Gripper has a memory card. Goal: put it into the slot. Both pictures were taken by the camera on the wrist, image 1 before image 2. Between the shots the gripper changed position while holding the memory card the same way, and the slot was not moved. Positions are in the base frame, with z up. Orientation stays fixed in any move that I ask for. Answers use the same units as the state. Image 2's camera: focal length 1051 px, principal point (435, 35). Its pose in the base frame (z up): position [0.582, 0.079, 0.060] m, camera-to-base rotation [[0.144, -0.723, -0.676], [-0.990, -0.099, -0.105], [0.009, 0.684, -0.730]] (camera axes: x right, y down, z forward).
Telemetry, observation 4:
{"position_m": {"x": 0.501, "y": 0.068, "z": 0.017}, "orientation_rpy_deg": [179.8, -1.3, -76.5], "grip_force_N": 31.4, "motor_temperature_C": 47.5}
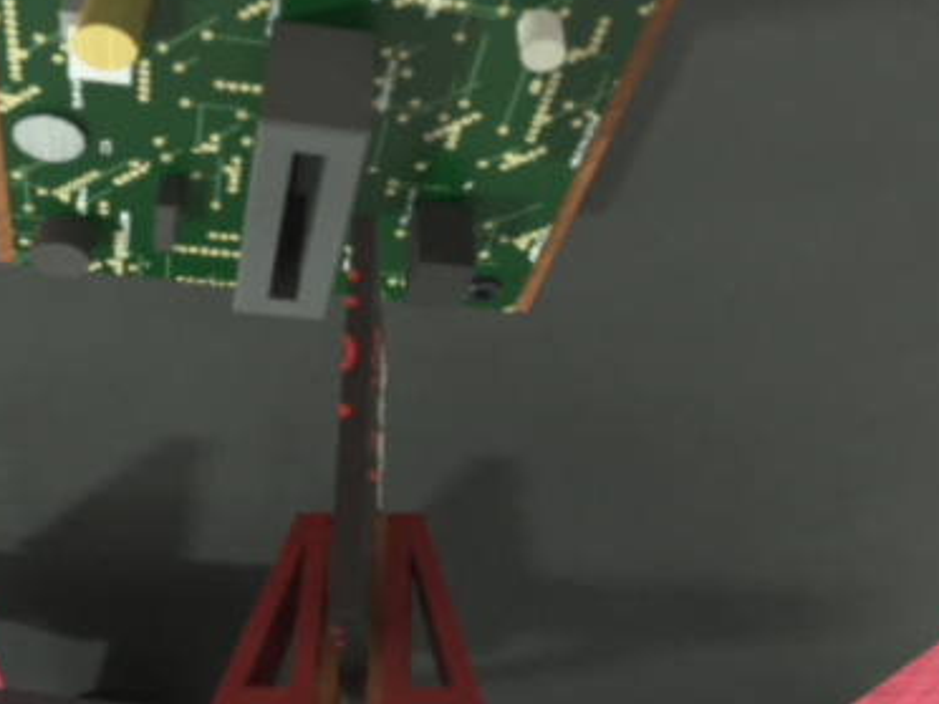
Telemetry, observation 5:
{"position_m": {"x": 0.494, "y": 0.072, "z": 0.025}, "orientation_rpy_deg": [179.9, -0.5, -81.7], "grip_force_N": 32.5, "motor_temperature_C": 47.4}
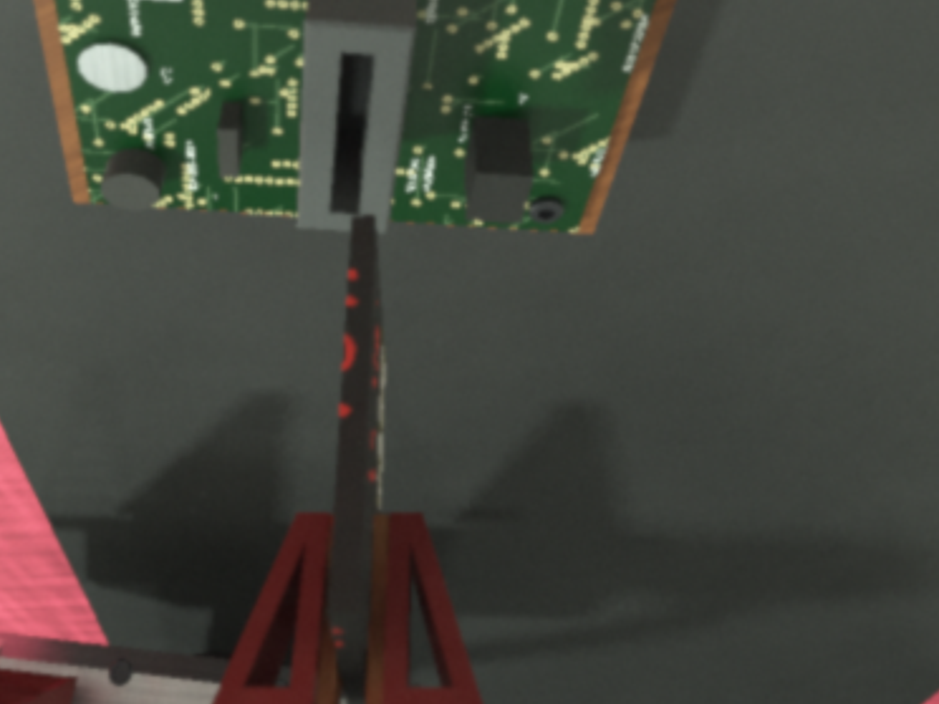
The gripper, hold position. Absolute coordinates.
{"x": 0.494, "y": 0.072, "z": 0.025}
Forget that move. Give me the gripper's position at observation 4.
{"x": 0.501, "y": 0.068, "z": 0.017}
